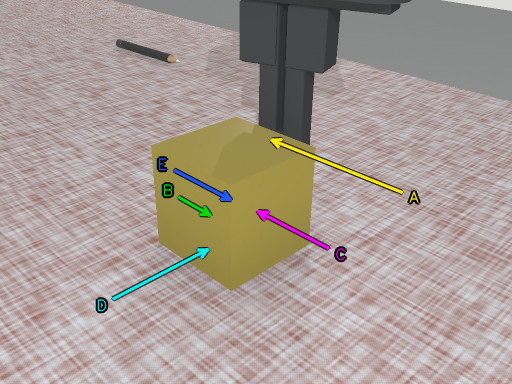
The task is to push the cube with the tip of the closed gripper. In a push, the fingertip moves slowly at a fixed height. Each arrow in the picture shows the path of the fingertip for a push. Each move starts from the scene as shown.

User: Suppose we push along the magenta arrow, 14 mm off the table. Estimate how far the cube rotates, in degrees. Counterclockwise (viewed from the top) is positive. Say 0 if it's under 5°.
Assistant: 36

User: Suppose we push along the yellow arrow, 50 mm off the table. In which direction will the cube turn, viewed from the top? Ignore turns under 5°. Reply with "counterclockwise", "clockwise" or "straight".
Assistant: counterclockwise

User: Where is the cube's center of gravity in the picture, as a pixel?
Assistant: (233, 197)
